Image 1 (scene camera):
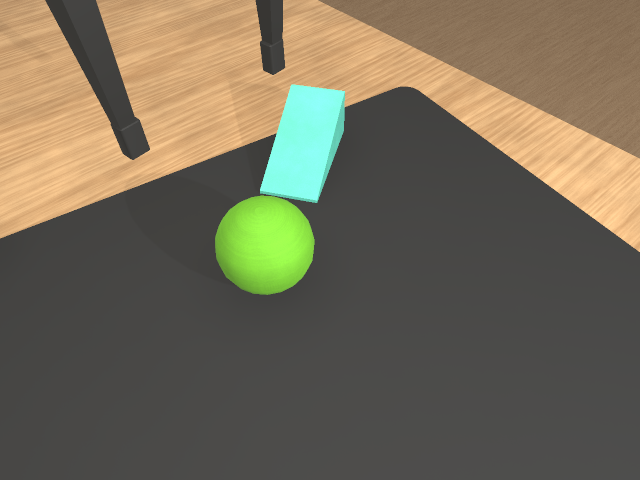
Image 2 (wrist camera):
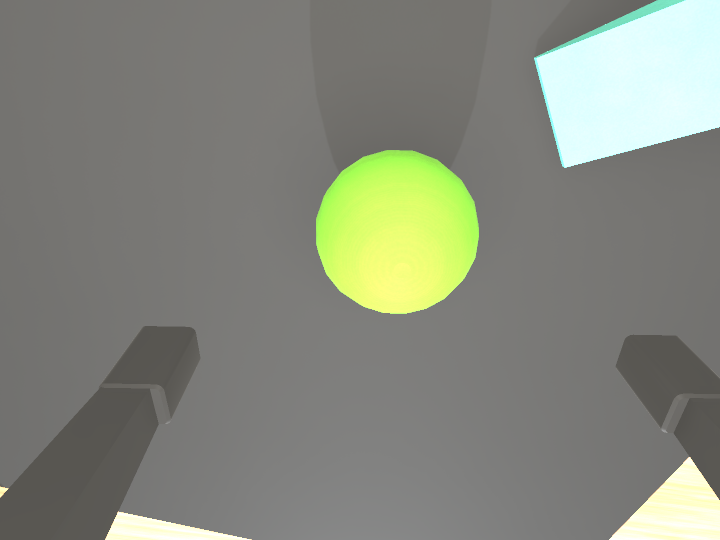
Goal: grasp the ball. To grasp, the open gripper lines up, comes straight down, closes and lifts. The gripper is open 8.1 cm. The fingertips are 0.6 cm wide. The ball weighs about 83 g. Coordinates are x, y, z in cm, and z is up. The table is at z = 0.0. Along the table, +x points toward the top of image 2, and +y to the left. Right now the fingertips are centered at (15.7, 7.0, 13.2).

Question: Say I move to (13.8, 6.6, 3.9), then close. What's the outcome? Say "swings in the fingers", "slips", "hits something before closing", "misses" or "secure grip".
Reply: secure grip

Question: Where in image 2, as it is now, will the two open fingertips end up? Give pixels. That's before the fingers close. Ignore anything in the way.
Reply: (292, 239) and (501, 243)
